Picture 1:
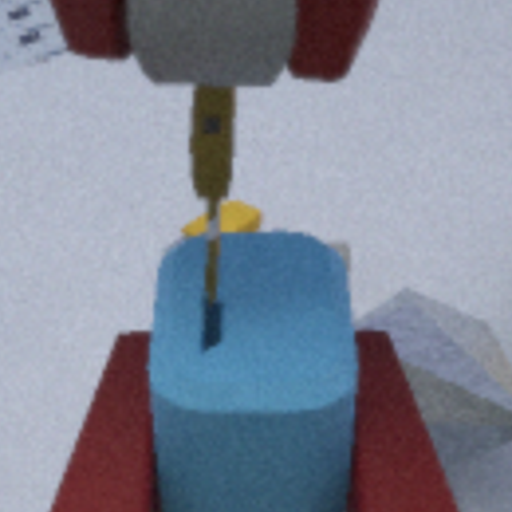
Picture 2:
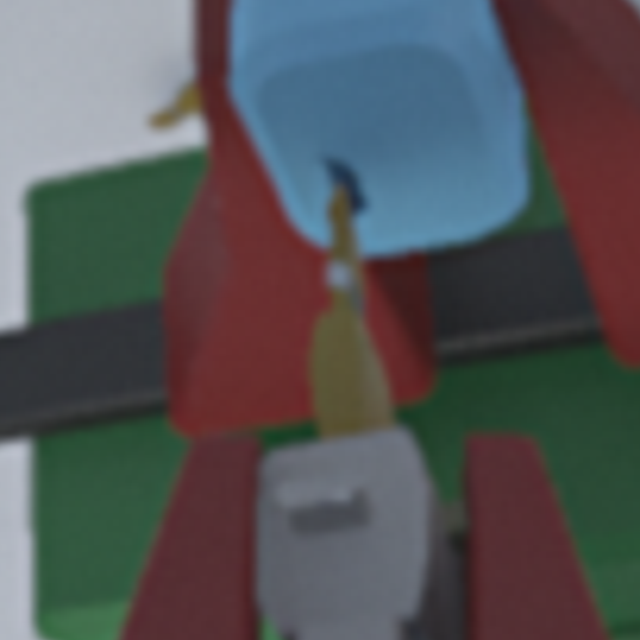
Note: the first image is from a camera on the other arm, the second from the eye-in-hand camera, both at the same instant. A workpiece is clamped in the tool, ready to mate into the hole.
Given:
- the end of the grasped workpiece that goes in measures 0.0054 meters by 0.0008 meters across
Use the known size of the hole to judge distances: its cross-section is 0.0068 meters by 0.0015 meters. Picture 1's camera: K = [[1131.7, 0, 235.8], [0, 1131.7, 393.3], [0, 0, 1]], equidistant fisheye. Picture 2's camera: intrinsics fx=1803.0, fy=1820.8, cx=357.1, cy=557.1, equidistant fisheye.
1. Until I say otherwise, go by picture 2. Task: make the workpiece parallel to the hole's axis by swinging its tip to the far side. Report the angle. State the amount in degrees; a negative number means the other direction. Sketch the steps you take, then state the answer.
If it were straight, the workpiece would be seen about 50° from end-on
It's seen about 50° from end-on
Its rear end leans 50 - 50 = 0°
Final answer: 0

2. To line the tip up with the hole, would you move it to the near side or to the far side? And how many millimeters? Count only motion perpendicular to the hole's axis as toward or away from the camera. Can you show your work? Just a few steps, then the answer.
Picture 2: tip at (343,195), hole at (348,190)
Picture 1: tip at (212,296), hole at (212,321)
Let g be the gap along the axis, d the offset away from picture 2's camera, and s the offset to the right in picture 2
s ≈ -0.3 mm
In picture 2 it looks 0.3 mm out along the axis: 0.76 g + 0.65 d = 0.3
In picture 1 it looks 1.9 mm out along the axis: 0.77 g - 0.61 d - 0.2 s = 1.9
Solving: g = 1.4 mm, d = -1.2 mm
Final answer: far side, 1.2 mm

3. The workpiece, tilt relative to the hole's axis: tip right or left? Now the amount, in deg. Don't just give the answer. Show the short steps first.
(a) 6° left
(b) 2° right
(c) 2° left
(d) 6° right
Tip at (343,195)
20 mm back along its center line: (358,477)
If it were straight, that would be at (345,478)
The difference has a component of 12.7 px right
At about 18.28 px/mm, that's 12.7 / 18.28 = 0.7 mm
Its rear end leans asin(0.7 / 20) = 2° that way, so its tip points left
Final answer: c
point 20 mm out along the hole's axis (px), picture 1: (202,84)
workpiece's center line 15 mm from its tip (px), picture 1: (214,123)
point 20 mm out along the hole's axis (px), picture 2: (350,468)
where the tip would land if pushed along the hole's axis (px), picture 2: (343,177)
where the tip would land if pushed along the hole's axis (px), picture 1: (213,311)

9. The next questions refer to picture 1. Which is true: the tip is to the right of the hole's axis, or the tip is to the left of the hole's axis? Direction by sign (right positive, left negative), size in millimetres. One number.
0.1

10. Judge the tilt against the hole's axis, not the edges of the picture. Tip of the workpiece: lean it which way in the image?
Right

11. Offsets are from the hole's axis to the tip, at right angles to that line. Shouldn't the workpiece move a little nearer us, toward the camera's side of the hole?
Yes
